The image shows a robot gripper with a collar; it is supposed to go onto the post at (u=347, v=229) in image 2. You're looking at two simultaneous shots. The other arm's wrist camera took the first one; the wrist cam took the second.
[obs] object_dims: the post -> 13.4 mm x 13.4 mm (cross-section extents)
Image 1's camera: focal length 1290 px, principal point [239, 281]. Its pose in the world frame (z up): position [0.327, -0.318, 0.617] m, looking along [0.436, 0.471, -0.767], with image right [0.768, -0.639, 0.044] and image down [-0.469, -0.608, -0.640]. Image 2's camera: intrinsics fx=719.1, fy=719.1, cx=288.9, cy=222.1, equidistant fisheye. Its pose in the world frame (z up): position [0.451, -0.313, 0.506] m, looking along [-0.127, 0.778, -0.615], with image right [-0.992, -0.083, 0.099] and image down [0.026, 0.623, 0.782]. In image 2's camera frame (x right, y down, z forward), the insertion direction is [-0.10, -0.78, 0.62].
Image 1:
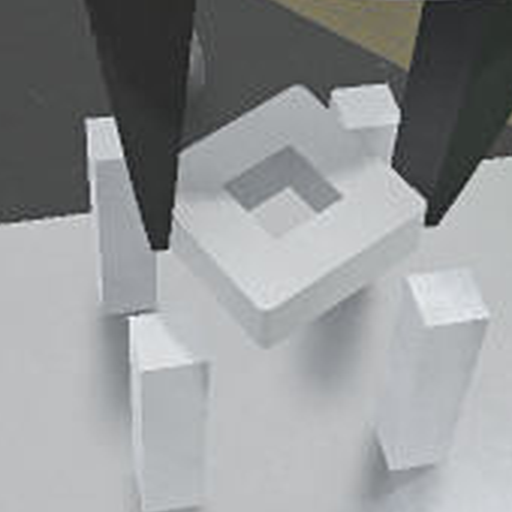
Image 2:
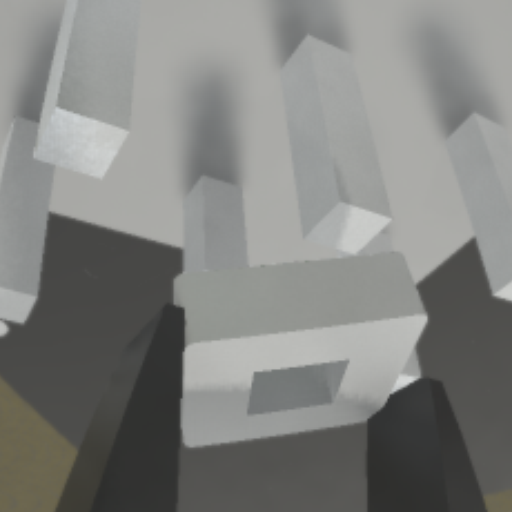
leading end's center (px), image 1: [282, 232]
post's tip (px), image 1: [168, 338]
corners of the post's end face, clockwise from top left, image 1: [128, 317], [195, 307], [209, 360], [140, 371]
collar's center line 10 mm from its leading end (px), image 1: [282, 198]
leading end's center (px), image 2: [280, 326]
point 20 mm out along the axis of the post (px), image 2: [363, 312]
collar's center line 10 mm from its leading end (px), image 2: [293, 378]
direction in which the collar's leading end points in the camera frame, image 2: [-0.22, -0.75, 0.62]
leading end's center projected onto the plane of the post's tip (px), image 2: [266, 197]
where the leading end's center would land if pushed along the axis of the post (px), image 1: [272, 329]

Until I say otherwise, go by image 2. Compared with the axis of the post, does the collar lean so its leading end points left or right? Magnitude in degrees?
6.9 deg left

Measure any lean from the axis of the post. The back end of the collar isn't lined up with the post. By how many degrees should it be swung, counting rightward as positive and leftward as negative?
-6.9°

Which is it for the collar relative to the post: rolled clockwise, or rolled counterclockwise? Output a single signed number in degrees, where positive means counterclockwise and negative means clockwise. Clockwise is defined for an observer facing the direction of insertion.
24.4

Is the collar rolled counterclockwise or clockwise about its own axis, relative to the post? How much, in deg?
24.4 deg counterclockwise

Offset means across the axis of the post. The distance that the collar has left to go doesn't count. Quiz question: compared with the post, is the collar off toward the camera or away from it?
Toward it

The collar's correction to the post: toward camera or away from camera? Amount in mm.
Away from camera, 13.8 mm.

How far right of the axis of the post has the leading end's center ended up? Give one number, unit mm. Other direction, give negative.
-14.9

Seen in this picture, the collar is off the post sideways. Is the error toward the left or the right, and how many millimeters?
Toward the left, 14.9 mm

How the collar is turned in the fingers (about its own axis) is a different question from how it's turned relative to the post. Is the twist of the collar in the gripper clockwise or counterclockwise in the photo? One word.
counterclockwise
